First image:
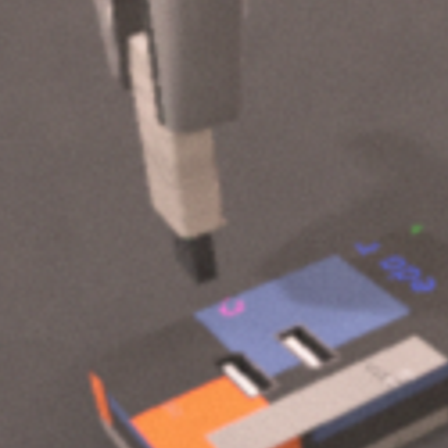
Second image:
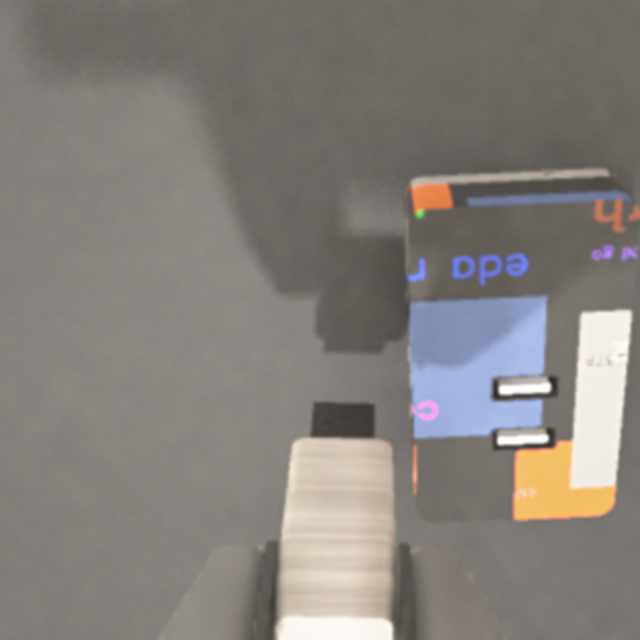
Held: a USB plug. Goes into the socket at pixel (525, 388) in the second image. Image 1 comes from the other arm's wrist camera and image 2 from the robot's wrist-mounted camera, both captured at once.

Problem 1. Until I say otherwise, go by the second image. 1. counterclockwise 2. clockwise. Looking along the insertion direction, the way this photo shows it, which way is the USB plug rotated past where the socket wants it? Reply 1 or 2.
2
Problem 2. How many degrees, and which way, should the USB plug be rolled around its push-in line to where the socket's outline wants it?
5° counterclockwise.
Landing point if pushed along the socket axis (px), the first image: (196, 269)
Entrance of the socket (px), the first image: (306, 346)
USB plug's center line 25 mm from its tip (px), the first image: (178, 154)
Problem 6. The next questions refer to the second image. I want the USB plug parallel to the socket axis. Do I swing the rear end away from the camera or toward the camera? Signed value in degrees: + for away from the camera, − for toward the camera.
0
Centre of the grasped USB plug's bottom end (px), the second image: (344, 411)
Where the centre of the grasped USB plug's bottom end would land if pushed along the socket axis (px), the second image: (344, 410)
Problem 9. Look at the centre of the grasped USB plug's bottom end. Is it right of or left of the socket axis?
Left
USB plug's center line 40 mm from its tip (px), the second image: (336, 594)
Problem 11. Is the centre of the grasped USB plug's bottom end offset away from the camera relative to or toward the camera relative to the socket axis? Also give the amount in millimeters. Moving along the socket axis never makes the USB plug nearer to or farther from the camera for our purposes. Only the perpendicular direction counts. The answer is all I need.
0 mm
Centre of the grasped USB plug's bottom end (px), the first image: (196, 268)
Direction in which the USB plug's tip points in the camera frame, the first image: [0.00, 0.82, 0.58]
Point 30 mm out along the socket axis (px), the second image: (561, 511)
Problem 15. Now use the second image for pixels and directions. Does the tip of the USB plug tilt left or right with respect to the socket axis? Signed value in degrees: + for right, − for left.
0
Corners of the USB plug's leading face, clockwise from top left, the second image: (313, 400), (375, 402), (374, 421), (313, 419)
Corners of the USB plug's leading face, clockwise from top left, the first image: (175, 258), (195, 251), (218, 278), (197, 285)
